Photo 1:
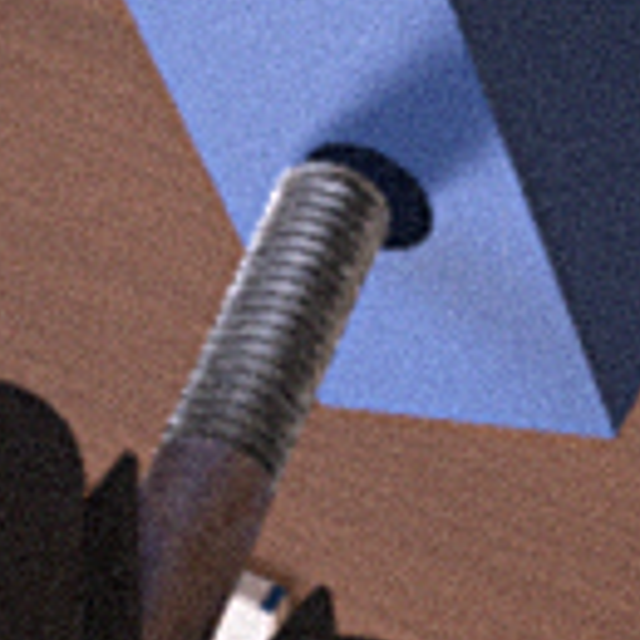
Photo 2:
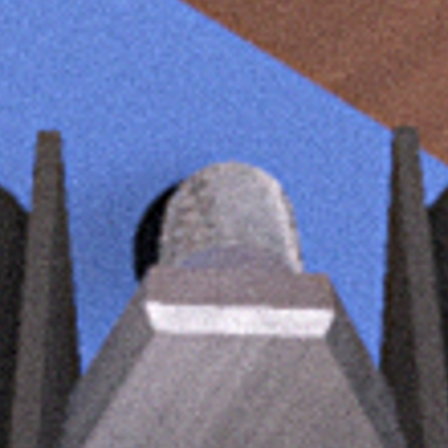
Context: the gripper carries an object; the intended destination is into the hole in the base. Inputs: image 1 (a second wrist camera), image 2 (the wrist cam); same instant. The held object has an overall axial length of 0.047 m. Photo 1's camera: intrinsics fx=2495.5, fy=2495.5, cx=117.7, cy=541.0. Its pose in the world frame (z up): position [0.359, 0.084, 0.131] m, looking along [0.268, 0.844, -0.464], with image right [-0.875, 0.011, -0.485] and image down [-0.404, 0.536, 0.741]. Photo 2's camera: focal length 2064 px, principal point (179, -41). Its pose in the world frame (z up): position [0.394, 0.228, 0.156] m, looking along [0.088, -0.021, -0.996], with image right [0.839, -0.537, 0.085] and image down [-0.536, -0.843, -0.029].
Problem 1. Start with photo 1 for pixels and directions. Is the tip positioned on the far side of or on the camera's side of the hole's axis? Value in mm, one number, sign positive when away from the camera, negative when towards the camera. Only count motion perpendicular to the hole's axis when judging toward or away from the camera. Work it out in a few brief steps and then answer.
Tip at (334, 202), hole at (367, 197)
Gap along the axis ≈ 0.7 mm
Pushed straight in, it lands at (339, 195)
Its miss has a component of 13.6 px away from the camera
Scale that way ≈ 9.34 px/mm
Offset = 13.6 / 9.34 = 1.5 mm
=> 1.5

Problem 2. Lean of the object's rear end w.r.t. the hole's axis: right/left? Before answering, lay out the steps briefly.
Tip at (334, 202)
30 mm back along its center line: (178, 558)
If it were straight, that would be at (113, 540)
The difference has a component of 64.4 px right
At about 16.73 px/mm, that's 64.4 / 16.73 = 3.8 mm
Its rear end leans asin(3.8 / 30) = 7° that way, so its tip points left
=> Right

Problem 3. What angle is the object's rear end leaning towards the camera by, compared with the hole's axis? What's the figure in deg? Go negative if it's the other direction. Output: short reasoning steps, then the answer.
If it were straight, the object would be seen about 53° from end-on
It's seen about 50° from end-on
Its rear end leans 53 - 50 = 3° towards the camera, so its tip points away from the camera
=> 3
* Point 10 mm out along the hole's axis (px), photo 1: (298, 304)
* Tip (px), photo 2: (230, 224)
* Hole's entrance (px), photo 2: (209, 253)
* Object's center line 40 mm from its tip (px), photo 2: (233, 417)
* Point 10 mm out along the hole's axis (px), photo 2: (227, 273)
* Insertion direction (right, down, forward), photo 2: [-0.09, 0.03, 1.00]
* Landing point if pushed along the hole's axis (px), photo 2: (228, 223)

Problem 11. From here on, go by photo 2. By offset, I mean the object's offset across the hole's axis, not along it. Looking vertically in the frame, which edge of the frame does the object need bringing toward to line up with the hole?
The bottom edge
